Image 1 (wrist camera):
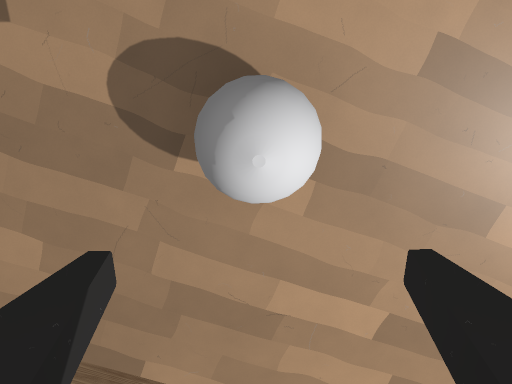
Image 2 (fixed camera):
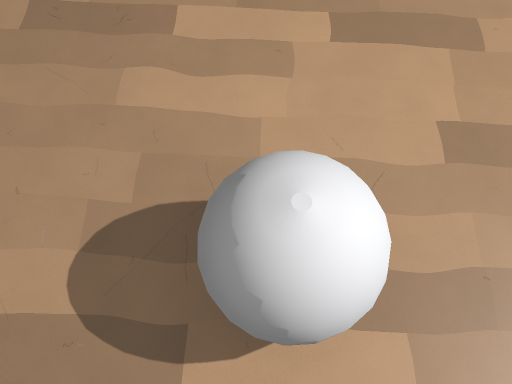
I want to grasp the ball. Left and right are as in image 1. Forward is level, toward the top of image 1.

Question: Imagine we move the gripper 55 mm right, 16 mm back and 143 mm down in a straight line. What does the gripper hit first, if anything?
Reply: The ball
